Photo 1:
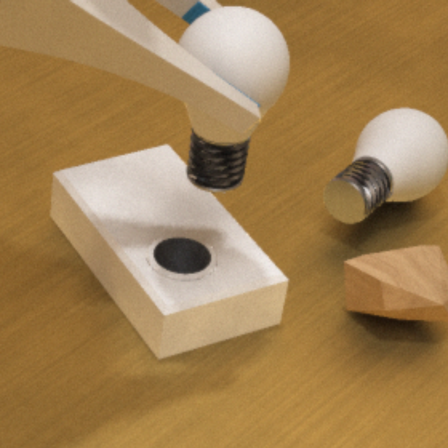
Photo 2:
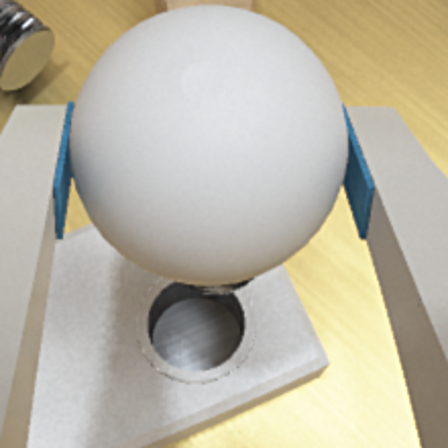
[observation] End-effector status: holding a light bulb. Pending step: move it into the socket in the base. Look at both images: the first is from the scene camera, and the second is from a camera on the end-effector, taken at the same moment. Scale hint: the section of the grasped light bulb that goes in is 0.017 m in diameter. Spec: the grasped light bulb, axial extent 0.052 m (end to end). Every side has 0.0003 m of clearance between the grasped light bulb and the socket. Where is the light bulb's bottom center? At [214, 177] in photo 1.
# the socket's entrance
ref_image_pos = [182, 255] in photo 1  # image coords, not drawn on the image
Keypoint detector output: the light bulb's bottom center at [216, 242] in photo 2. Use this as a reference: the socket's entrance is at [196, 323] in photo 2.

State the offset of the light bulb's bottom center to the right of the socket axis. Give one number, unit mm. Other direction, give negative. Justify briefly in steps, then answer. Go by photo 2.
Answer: Bottom at [216, 242], socket at [196, 323]
Gap along the axis ≈ 31.4 mm
Pushed straight in, it lands at [214, 293]
Its miss has a component of 19.1 px right
Scale that way ≈ 5.54 px/mm
Offset = 19.1 / 5.54 = 3.4 mm
Answer: 3.4
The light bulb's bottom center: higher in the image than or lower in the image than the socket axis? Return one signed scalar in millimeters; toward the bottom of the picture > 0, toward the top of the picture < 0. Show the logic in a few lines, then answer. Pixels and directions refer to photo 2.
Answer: Bottom at [216, 242], socket at [196, 323]
Gap along the axis ≈ 31.4 mm
Pushed straight in, it lands at [214, 293]
Its miss has a component of 29.6 px toward the top of the picture
Scale that way ≈ 5.38 px/mm
Offset = 29.6 / 5.38 = 5.5 mm
Answer: -5.5
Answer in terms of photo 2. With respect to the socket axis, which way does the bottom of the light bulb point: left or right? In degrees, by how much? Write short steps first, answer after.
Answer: Bottom at [216, 242]
50 mm back along its center line: [203, 89]
If it were straight, that would be at [220, 92]
The difference has a component of 16.3 px left
At about 10.11 px/mm, that's 16.3 / 10.11 = 1.6 mm
Its top leans asin(1.6 / 50) = 2° that way, so its bottom points right
Answer: 2° right
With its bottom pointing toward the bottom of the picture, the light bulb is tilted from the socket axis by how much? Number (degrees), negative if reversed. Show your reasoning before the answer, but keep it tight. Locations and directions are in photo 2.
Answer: Bottom at [216, 242]
50 mm back along its center line: [203, 89]
If it were straight, that would be at [220, 92]
The difference has a component of 3.3 px toward the top of the picture
At about 9.12 px/mm, that's 3.3 / 9.12 = 0.4 mm
Its top leans asin(0.4 / 50) = 0° that way
Answer: 0
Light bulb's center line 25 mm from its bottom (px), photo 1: [225, 102]
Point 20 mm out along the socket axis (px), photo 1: [189, 202]
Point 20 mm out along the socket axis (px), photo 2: [195, 297]
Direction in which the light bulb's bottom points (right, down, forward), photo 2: [0.13, 0.46, 0.88]
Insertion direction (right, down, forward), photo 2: [0.10, 0.45, 0.89]
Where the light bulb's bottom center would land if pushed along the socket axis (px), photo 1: [201, 262]
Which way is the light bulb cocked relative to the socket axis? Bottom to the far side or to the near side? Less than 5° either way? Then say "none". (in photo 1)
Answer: none
